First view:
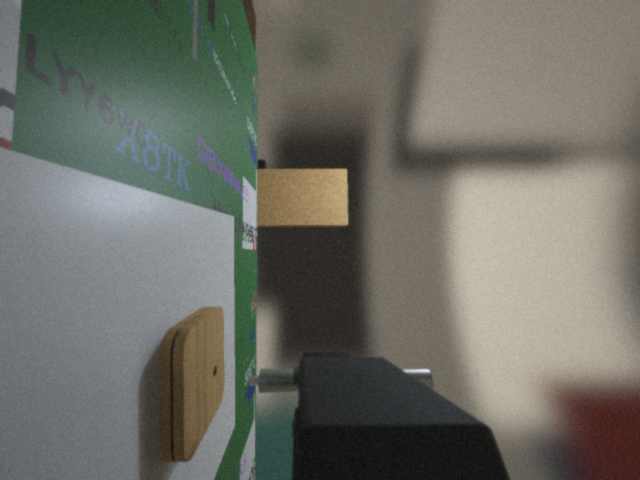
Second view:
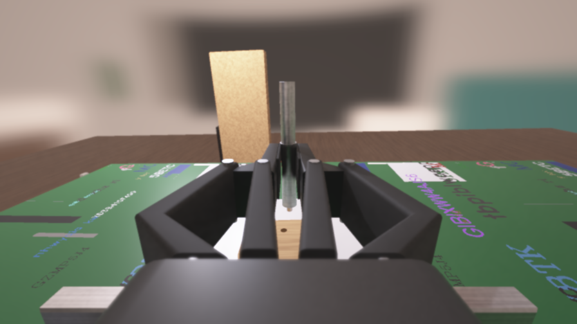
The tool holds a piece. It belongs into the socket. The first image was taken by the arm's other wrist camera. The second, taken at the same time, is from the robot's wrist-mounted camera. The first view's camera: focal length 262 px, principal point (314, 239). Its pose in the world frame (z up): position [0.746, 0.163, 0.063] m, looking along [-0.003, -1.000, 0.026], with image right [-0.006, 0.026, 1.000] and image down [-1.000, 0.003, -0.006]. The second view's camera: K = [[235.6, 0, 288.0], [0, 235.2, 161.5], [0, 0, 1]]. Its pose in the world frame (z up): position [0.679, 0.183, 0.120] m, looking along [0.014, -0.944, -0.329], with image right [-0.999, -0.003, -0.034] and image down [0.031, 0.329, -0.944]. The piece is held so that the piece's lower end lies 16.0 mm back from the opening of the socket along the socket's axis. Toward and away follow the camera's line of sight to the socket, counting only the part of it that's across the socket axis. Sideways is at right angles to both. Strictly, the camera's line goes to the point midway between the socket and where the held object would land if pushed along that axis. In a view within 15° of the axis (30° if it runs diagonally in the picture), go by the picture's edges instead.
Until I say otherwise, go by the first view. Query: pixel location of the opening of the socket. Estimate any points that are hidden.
(215, 371)
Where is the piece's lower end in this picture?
(250, 380)
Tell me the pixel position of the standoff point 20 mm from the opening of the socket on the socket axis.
(259, 370)
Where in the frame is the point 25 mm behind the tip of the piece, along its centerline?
(304, 380)
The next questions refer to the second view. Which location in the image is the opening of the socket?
(283, 230)
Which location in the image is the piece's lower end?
(289, 210)
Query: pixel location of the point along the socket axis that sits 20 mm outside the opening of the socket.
(282, 205)
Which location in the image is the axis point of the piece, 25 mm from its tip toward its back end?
(288, 176)
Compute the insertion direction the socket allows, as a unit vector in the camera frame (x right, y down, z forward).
[0.03, 0.94, 0.33]
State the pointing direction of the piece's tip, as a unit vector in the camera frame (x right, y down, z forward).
[0.02, 0.94, 0.33]
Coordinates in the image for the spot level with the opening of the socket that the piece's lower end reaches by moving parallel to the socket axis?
(290, 230)
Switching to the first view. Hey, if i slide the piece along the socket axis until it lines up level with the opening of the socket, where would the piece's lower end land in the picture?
(215, 381)
